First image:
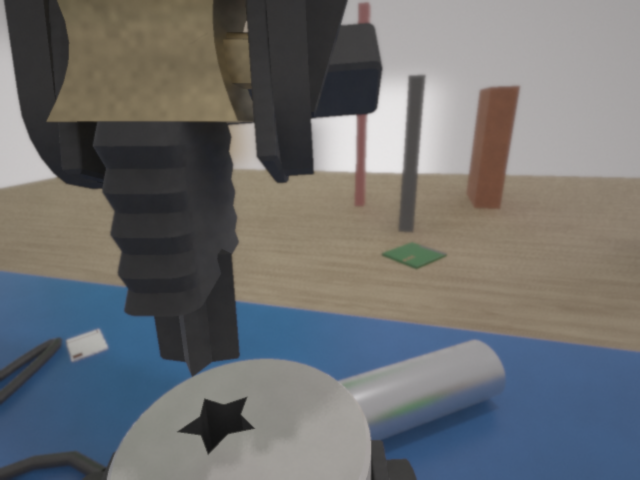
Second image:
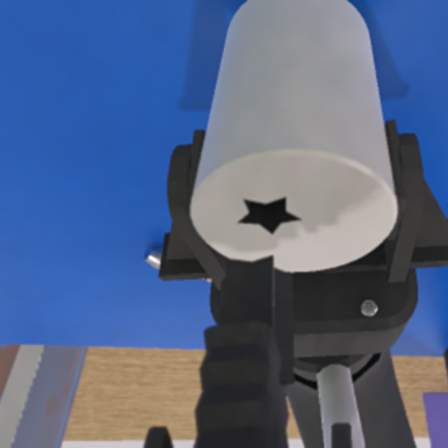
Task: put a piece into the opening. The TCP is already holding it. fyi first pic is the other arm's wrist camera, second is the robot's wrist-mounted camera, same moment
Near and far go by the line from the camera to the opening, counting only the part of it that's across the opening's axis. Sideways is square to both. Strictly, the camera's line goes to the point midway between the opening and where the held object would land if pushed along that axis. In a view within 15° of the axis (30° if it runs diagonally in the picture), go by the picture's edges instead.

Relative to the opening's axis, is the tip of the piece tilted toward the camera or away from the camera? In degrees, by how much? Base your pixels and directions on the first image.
away, 2°

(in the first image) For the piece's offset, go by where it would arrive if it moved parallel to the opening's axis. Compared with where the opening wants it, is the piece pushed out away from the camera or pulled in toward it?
Pushed out

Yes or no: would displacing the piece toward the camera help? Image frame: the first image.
Yes

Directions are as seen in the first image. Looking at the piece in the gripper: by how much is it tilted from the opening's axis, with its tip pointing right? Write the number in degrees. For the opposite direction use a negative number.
-2
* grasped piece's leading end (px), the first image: [204, 351]
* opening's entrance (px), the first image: [218, 420]
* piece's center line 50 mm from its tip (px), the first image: [164, 8]
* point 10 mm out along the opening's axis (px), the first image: [211, 371]
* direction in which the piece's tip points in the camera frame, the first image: [0.00, 0.95, 0.31]
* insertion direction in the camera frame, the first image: [0.04, 0.96, 0.29]
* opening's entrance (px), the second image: [268, 215]
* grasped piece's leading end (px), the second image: [255, 271]
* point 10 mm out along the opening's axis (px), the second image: [265, 260]
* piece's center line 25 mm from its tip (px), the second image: [248, 434]
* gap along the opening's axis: 12.9 mm
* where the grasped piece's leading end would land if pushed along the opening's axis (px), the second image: [260, 210]
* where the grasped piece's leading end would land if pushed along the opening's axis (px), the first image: [213, 414]

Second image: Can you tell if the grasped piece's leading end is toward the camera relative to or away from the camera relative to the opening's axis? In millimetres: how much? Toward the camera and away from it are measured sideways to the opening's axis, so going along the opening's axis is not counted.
toward, 1.3 mm

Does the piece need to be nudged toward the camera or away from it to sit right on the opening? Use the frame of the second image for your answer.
Away from it
